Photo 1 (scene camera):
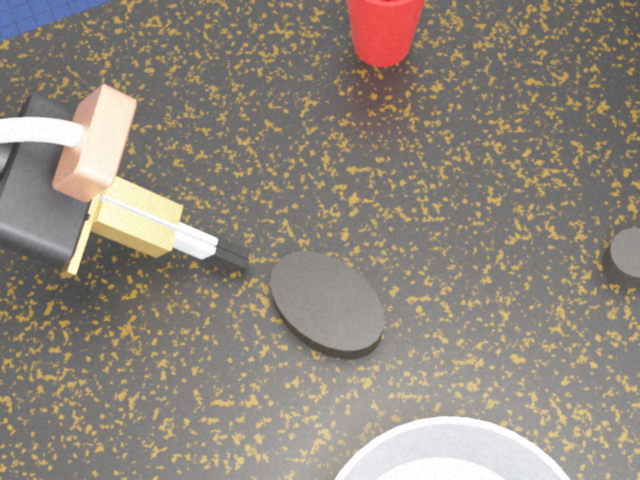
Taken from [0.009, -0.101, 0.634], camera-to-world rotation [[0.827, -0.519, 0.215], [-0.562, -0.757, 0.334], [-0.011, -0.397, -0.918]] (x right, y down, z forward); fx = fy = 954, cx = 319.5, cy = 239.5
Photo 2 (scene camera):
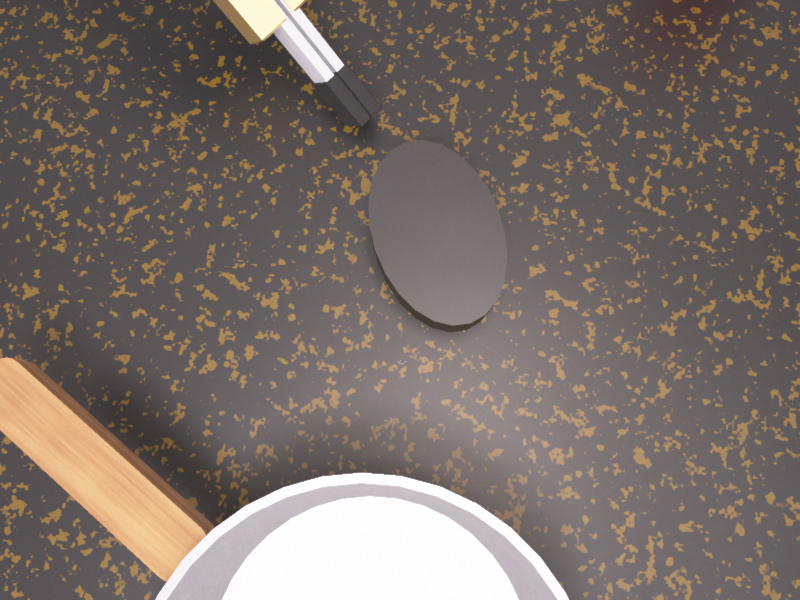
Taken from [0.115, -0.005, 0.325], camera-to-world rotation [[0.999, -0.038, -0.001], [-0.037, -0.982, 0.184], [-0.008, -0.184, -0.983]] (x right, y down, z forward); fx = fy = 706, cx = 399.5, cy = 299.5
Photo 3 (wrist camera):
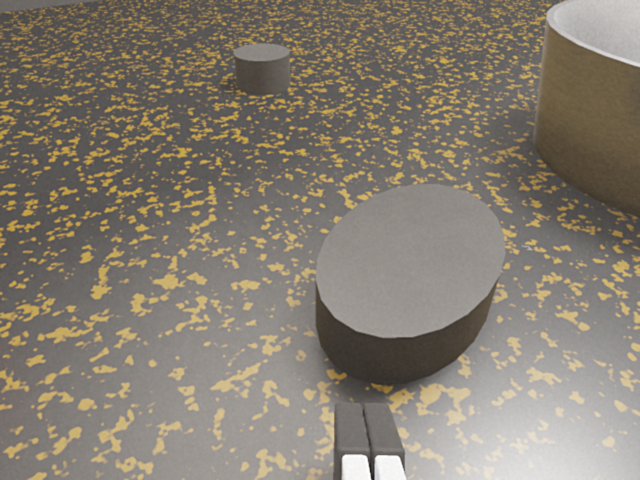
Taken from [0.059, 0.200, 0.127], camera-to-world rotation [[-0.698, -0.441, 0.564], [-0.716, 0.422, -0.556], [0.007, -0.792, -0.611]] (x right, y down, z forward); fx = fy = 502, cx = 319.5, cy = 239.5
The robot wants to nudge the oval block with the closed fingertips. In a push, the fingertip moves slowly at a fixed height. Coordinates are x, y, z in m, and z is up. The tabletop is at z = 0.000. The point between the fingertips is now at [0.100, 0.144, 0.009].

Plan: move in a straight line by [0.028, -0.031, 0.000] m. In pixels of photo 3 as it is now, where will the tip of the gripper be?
[359, 321]

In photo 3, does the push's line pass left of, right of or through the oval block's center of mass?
Left of it

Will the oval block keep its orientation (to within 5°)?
No
